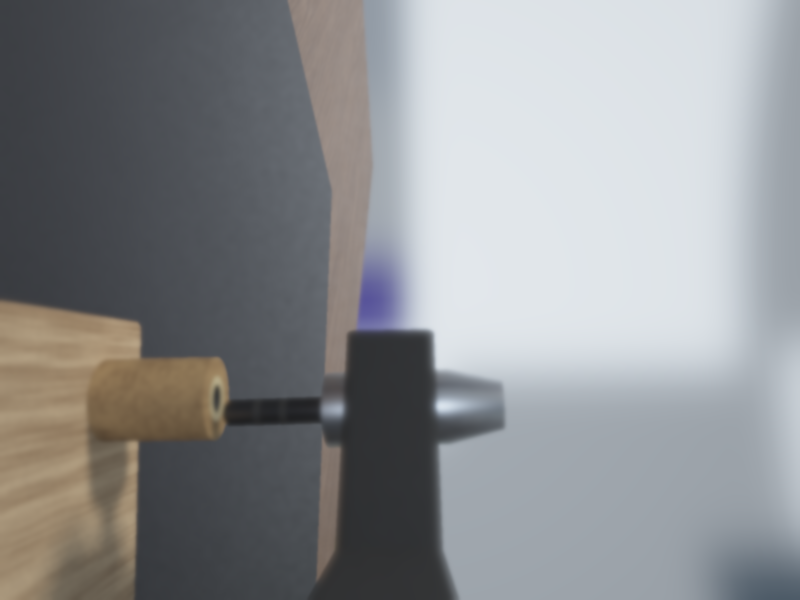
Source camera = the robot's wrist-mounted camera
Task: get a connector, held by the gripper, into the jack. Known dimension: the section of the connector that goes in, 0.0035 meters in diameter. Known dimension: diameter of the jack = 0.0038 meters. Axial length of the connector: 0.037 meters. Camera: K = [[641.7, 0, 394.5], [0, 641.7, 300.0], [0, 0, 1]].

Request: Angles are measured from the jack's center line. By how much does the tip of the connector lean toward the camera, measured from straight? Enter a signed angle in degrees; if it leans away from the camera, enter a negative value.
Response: -3°

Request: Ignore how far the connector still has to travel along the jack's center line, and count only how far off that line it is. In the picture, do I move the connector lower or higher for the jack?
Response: Move it higher in the picture.

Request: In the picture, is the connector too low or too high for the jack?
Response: It's too low in the picture.
